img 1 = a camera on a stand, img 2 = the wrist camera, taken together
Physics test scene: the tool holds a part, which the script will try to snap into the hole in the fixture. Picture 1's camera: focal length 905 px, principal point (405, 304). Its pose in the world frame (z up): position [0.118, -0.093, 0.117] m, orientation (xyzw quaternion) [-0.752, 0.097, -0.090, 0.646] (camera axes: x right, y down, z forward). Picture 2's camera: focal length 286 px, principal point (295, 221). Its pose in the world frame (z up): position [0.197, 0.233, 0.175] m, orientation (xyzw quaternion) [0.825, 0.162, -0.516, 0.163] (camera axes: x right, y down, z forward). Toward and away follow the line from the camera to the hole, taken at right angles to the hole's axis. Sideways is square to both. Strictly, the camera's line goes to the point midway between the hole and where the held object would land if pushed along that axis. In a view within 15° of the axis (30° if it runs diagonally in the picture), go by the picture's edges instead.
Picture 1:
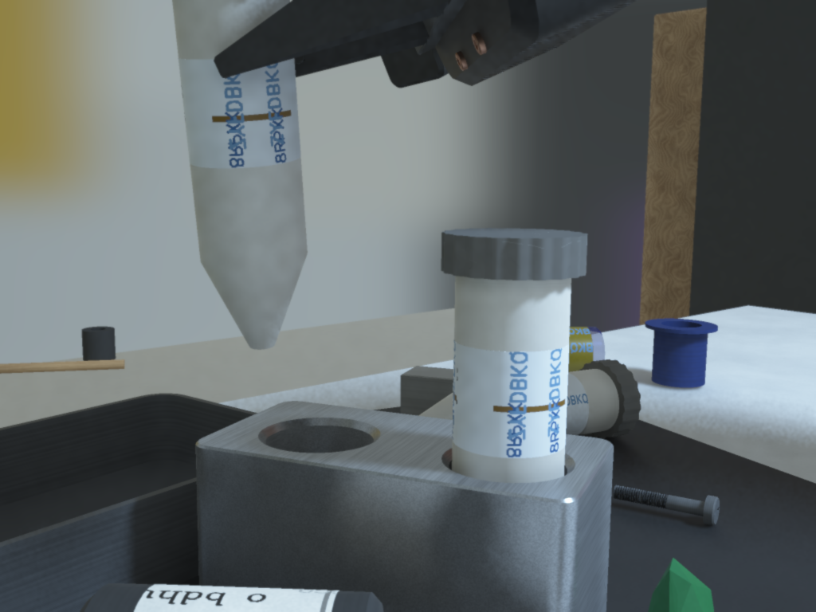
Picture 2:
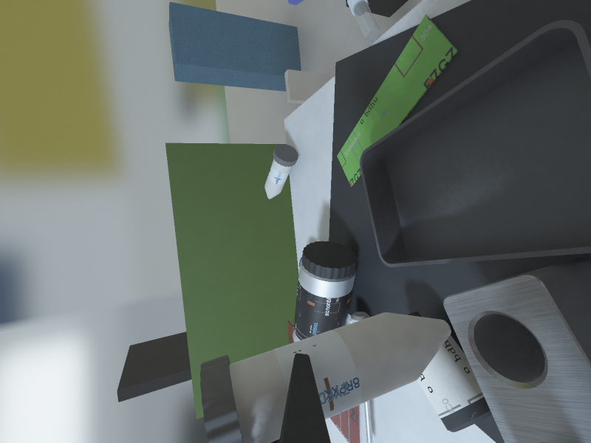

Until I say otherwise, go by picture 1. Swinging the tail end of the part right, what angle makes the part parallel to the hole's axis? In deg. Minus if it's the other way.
+4
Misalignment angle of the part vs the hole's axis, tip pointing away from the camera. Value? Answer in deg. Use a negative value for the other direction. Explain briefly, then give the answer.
If it were straight, the part would be seen about 79° from end-on
It's seen about 70° from end-on
Its tail end leans 79 - 70 = 9° toward the camera, so its tip points away from the camera
=> +9
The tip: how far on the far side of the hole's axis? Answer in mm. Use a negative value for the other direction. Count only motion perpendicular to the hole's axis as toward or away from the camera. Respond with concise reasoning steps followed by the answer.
Picture 1: tip at (262, 345), hole at (319, 434)
Picture 2: tip at (444, 327), hole at (503, 348)
Let g be the gap along the axis, d the offset away from picture 1's camera, and s the offset to the right in picture 1
s ≈ -14.9 mm
In picture 1 it looks 23.6 mm out along the axis: 0.96 g + 0.29 d + 0.01 s = 23.6
In picture 2 it looks 14.0 mm out along the axis: 0.62 g - 0.76 d - 0.19 s = 14.0
Solving: g = 23.4 mm, d = 4.4 mm
=> +4.4
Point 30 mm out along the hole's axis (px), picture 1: (319, 322)
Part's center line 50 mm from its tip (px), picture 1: (245, 156)
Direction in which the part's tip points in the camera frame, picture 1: [0.03, 0.95, 0.32]
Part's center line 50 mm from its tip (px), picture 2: (341, 366)
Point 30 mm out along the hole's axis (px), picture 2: (457, 369)
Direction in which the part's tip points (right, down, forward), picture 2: [0.94, -0.20, 0.27]
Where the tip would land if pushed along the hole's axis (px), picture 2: (479, 314)
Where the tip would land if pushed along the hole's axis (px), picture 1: (263, 430)
